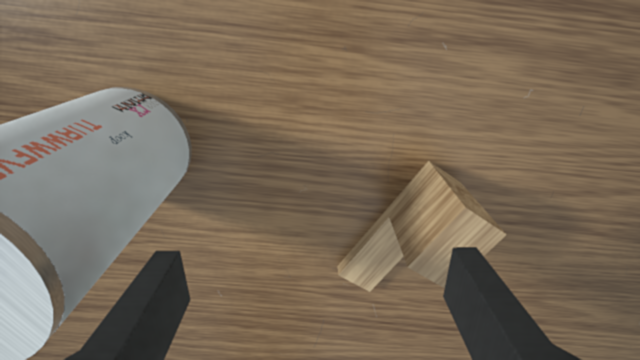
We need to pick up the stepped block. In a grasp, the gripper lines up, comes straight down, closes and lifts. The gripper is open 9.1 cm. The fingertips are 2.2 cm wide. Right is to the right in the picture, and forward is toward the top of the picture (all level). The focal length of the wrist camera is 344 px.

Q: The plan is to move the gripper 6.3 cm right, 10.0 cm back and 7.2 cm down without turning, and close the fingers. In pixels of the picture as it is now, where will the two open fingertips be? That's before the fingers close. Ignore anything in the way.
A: (343, 320) and (480, 318)

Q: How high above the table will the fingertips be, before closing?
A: 3.0 cm

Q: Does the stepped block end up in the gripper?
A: No

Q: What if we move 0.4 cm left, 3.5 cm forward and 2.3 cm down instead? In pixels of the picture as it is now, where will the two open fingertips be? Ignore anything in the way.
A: (179, 158) and (428, 156)

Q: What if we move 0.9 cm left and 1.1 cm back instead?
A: (165, 301) and (417, 298)

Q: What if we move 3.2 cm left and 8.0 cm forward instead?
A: (0, 22) and (370, 20)

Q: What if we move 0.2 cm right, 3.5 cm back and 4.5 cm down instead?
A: (232, 270) and (410, 268)

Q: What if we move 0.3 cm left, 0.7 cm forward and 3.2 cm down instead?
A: (200, 212) and (415, 209)

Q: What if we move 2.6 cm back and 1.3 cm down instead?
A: (207, 304) and (426, 302)

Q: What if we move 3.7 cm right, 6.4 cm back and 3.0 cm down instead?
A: (300, 334) and (479, 331)
